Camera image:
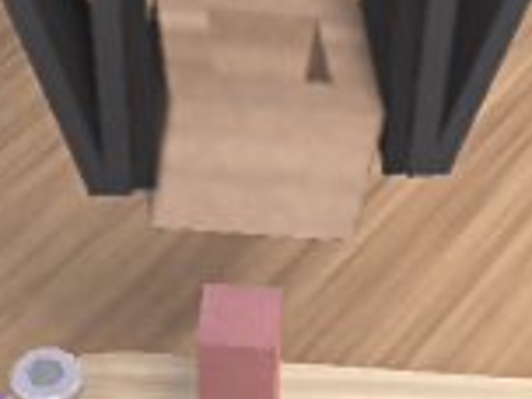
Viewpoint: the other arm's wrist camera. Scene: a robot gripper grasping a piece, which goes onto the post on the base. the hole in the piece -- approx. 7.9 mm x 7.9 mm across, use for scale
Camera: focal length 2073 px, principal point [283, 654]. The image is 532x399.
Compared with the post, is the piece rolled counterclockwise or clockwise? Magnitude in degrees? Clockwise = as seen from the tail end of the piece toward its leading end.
10 degrees counterclockwise
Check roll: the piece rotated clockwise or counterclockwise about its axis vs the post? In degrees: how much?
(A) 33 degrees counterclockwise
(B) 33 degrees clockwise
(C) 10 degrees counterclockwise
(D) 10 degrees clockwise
C
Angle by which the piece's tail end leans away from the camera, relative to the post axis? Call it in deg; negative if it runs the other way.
10
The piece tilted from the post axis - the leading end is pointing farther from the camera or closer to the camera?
Closer
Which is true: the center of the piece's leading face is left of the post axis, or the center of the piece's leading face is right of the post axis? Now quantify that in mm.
0.3 mm right
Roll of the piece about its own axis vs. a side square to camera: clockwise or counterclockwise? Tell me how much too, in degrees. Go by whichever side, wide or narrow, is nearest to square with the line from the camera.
12 degrees counterclockwise
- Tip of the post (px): [239, 315]
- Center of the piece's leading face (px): [243, 174]
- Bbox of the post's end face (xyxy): [196, 282, 281, 348]
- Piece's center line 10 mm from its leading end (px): [266, 52]
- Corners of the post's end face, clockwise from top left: [204, 282], [281, 288], [276, 348], [196, 343]
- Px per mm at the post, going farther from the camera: 10.0
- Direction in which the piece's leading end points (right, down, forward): [-0.17, 0.65, 0.74]
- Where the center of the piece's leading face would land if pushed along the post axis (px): [243, 315]
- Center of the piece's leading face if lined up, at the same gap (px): [239, 173]
